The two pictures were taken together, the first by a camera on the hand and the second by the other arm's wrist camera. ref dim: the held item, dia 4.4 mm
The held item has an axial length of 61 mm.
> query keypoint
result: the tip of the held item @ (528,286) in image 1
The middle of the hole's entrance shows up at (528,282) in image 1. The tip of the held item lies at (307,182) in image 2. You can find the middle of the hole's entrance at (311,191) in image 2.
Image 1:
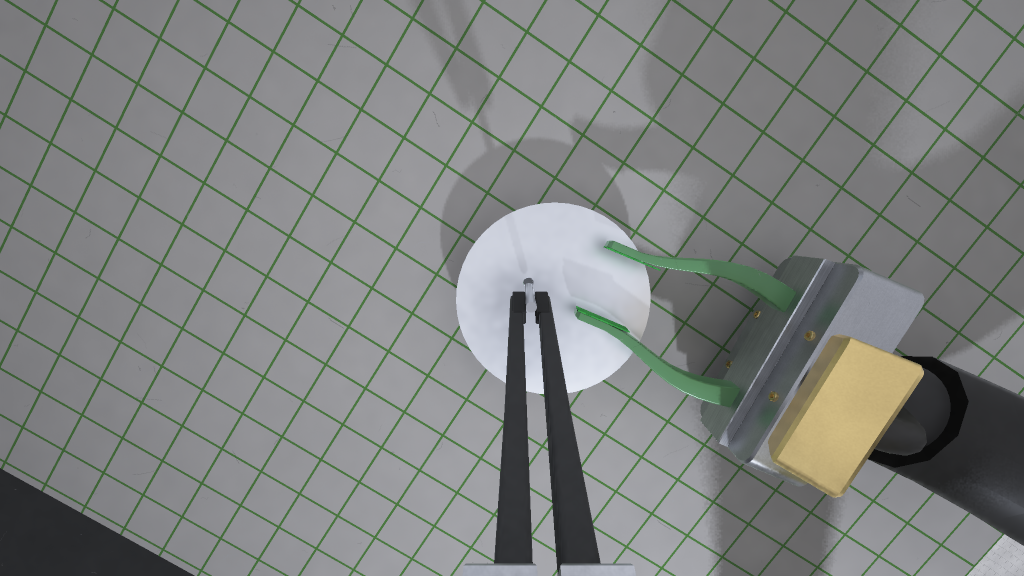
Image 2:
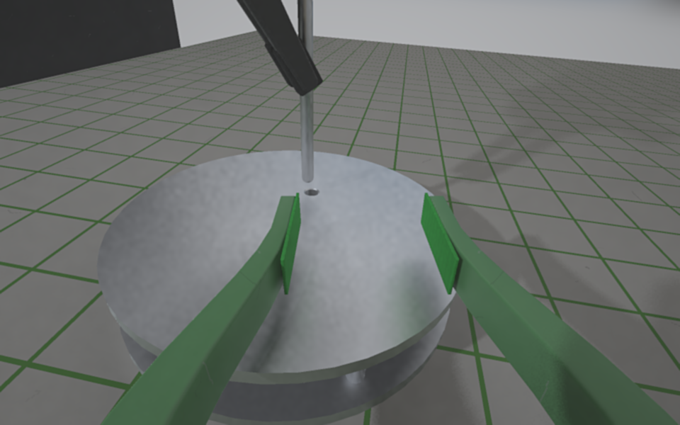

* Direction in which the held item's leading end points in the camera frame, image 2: [-0.04, 0.84, 0.54]
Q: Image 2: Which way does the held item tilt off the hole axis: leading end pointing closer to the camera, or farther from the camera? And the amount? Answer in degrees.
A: 1° closer
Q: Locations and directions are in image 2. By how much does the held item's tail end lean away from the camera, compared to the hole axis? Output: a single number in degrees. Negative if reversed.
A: 1
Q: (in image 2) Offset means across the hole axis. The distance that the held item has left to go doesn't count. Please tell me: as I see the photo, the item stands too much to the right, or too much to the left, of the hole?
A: Too much to the left
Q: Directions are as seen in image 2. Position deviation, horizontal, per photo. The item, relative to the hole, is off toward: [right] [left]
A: Left
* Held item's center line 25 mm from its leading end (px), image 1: (529,293)
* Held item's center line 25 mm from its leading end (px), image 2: (306,115)
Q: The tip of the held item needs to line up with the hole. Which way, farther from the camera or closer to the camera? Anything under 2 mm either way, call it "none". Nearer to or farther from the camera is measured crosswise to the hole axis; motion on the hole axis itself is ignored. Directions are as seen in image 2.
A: none
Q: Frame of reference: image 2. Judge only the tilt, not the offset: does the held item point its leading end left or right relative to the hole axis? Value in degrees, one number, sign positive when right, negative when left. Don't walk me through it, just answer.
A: 1
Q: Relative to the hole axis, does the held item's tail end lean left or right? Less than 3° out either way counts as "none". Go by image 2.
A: none
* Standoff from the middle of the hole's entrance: 4 mm
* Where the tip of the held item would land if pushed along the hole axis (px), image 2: (307,192)
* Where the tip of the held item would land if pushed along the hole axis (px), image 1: (528,285)
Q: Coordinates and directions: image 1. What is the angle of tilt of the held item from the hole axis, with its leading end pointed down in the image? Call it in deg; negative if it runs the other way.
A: -1
